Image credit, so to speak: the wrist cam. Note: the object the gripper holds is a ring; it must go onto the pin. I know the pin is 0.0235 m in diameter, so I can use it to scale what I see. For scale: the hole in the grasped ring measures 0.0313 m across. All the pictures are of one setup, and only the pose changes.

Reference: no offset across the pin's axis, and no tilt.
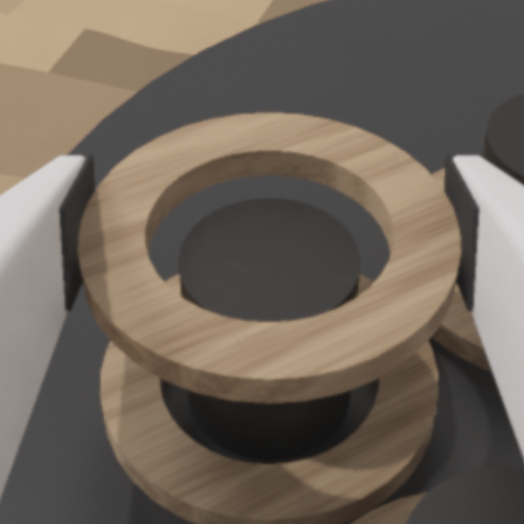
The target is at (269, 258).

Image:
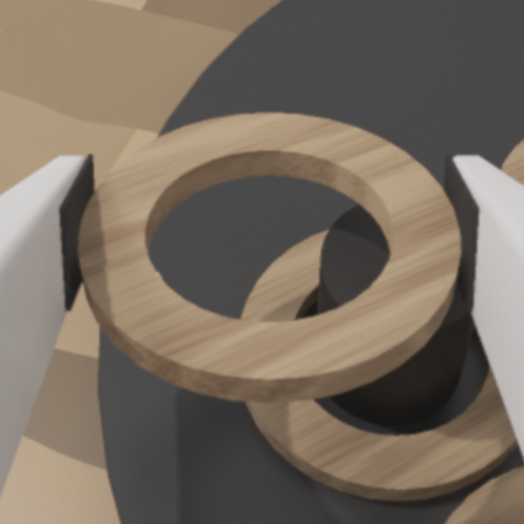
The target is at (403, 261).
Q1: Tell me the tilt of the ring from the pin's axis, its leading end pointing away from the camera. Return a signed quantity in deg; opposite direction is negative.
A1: -10
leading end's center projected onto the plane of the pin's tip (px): (269, 304)
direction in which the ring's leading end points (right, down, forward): [0.00, 0.75, 0.67]

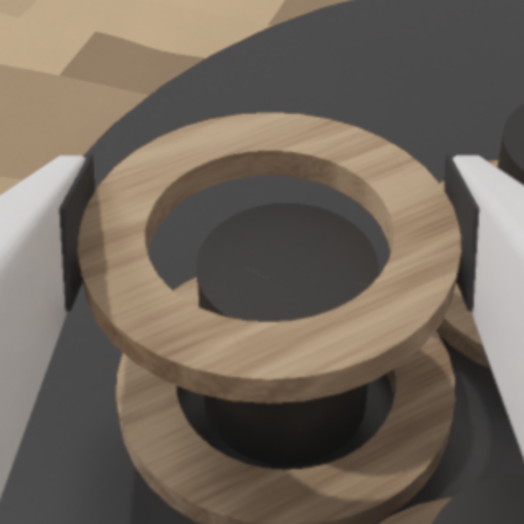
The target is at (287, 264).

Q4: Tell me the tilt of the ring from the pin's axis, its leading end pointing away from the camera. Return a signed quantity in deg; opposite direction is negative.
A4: 0
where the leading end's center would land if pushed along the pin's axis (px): (269, 260)
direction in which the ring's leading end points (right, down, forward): [0.00, 0.75, 0.67]

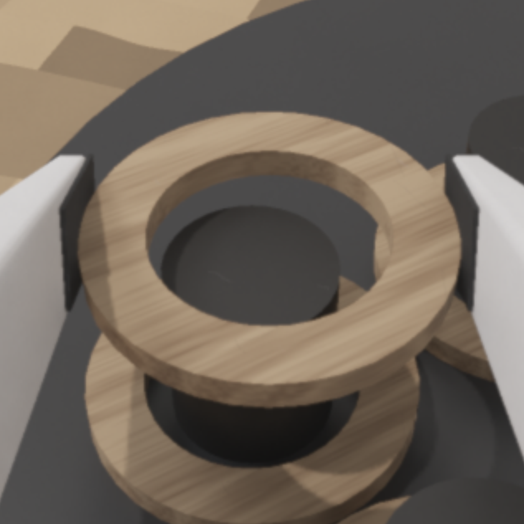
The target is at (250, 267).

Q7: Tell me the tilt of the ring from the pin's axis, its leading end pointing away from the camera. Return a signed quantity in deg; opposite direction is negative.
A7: 0
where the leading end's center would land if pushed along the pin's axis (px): (269, 269)
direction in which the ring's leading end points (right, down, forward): [0.00, 0.73, 0.68]

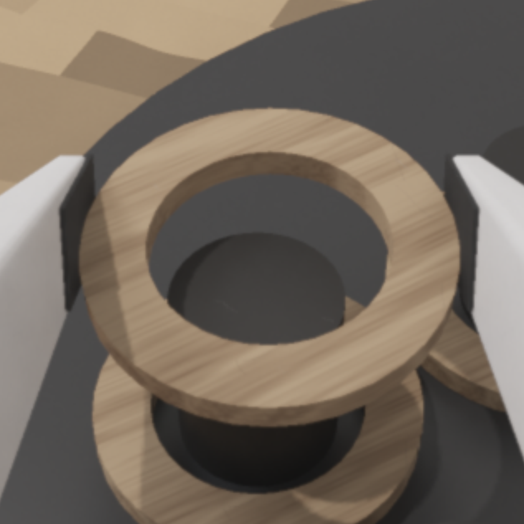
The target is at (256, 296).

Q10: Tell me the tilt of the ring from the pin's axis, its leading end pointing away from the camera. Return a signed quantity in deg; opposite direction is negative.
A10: 5
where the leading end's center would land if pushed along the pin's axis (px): (269, 288)
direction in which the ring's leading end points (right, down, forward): [0.01, 0.66, 0.75]

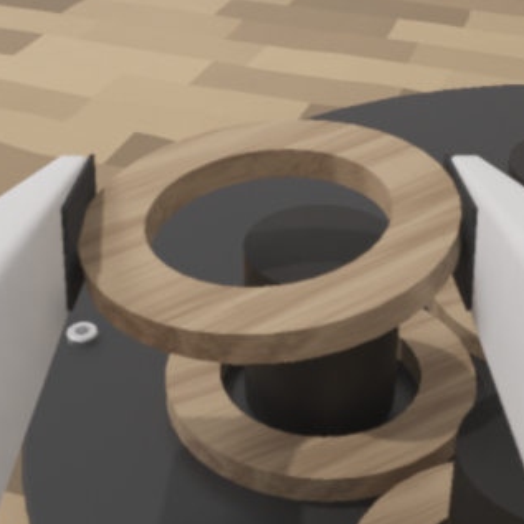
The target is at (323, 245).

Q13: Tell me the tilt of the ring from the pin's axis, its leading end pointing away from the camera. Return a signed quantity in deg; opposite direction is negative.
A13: 3
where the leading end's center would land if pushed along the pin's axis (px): (271, 312)
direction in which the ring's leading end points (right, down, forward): [0.09, 0.84, 0.53]

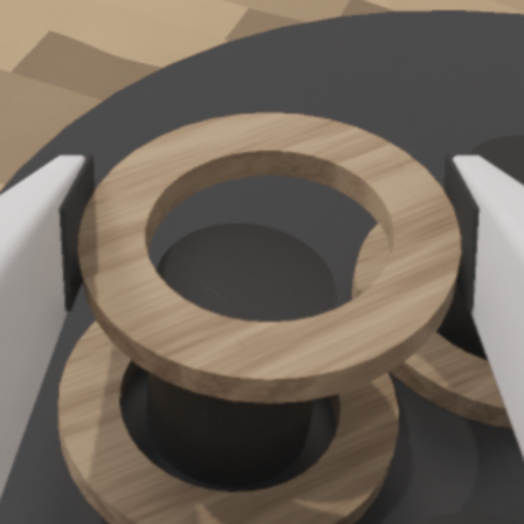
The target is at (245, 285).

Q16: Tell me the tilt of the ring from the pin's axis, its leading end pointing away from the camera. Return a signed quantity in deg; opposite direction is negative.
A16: 1
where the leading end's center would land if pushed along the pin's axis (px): (267, 270)
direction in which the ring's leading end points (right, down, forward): [0.00, 0.75, 0.67]

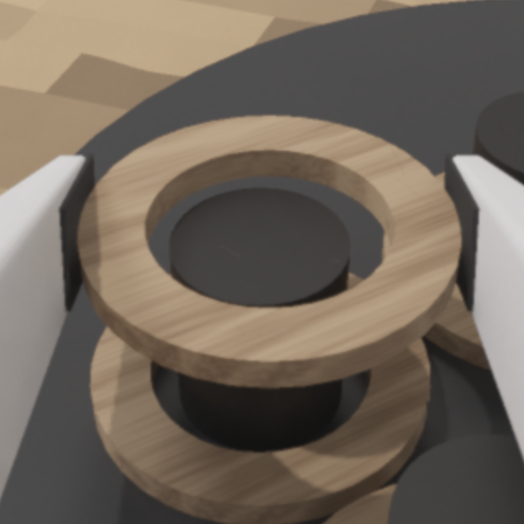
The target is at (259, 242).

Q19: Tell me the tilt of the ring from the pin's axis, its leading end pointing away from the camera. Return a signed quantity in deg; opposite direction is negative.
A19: 0
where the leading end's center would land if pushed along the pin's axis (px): (269, 250)
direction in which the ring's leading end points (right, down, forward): [0.00, 0.79, 0.61]
